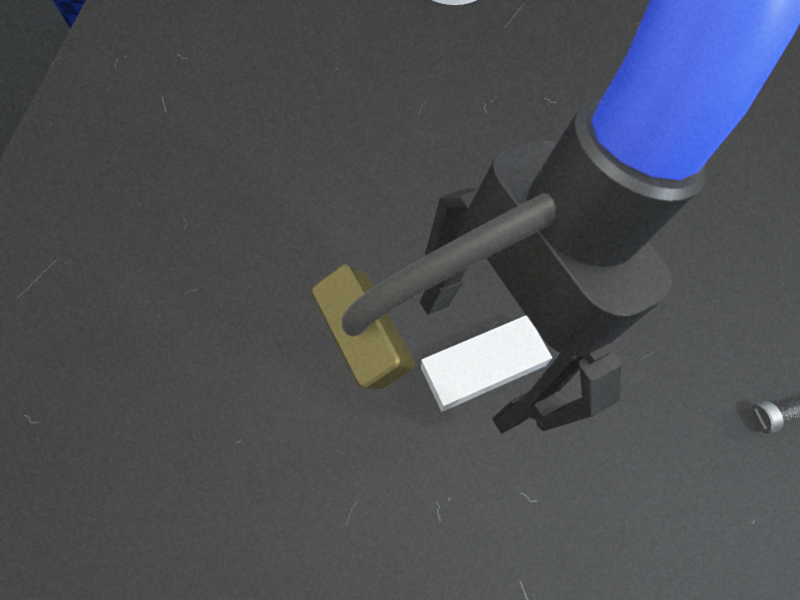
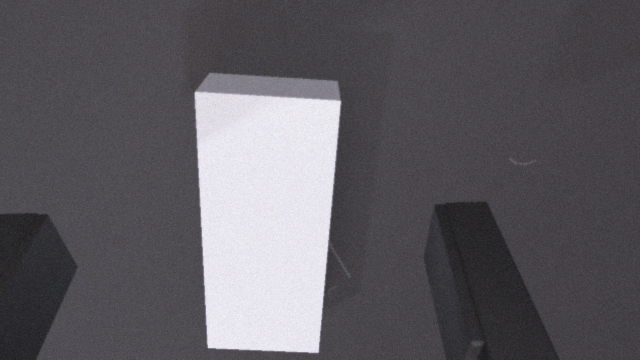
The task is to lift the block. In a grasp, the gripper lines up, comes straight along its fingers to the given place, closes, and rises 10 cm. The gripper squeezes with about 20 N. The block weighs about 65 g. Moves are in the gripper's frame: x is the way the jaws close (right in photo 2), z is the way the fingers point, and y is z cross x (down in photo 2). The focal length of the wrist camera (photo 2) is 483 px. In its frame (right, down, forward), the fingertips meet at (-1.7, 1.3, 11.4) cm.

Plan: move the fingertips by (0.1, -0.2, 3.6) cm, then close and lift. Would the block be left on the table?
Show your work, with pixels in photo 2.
Open fingertips: (113, 142) and (409, 135)
Their height above the table: 1.4 cm
Way in: clear.
The fingers overlap it by 0.8 cm from their tips.
Width at the pads: 3.9 cm
Once gripped, the pads press on it head-on.
Weight: about 65 g
Center of mass: (268, 223)
The pads can hold that.
Answer: No.

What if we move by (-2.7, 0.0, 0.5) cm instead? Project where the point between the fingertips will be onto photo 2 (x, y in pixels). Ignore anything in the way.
(136, 222)

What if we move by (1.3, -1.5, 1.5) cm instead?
(297, 145)

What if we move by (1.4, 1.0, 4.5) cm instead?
(306, 150)

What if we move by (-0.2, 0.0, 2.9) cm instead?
(248, 158)

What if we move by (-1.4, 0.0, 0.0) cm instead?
(186, 237)

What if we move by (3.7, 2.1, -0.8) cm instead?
(400, 312)
